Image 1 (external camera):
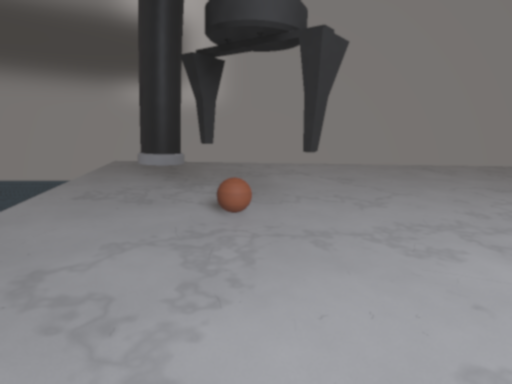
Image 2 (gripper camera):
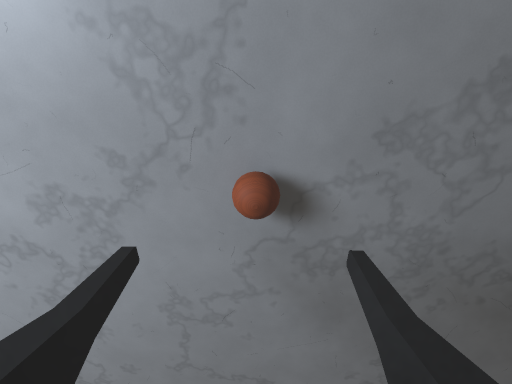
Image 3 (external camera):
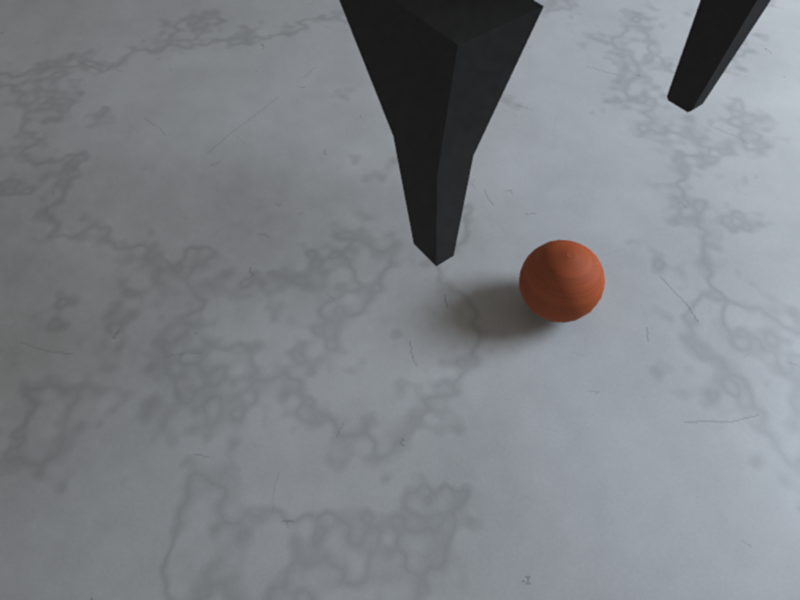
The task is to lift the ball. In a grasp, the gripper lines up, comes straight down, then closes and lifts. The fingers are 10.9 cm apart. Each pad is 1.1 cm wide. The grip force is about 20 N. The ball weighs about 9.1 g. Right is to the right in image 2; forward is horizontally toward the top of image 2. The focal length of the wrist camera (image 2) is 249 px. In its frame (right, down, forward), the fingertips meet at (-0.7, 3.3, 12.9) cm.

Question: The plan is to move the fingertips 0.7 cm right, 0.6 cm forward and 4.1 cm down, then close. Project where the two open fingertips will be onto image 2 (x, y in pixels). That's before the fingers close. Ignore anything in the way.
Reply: (174, 205) and (340, 207)

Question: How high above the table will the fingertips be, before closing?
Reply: 1.6 cm

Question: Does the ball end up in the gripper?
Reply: Yes.
